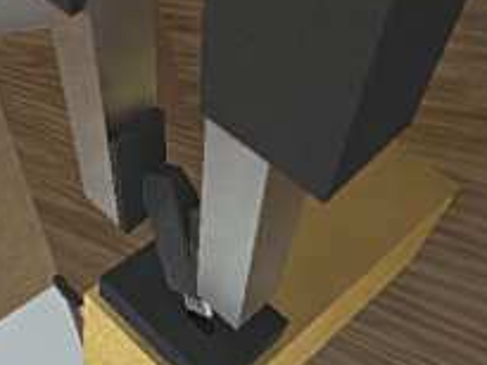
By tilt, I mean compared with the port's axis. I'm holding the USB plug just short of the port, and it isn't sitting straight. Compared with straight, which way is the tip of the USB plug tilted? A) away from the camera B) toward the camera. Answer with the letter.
B
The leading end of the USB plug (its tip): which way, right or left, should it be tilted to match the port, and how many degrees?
Left, 24°
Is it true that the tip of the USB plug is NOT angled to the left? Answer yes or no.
yes
